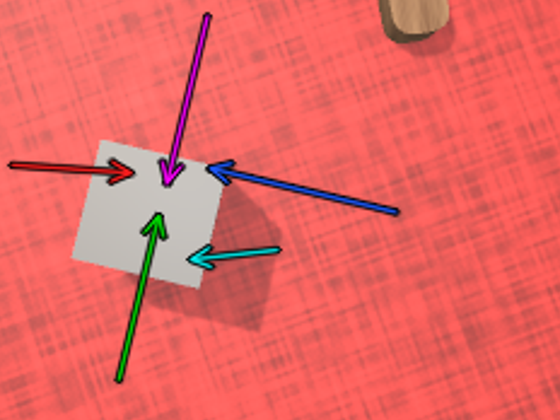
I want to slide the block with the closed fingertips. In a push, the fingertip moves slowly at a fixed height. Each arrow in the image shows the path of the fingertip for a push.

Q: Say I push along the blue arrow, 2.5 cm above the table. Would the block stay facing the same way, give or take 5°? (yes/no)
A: no

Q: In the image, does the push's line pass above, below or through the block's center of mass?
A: Above it

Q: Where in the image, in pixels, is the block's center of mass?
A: (158, 211)

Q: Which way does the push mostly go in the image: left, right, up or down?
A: left
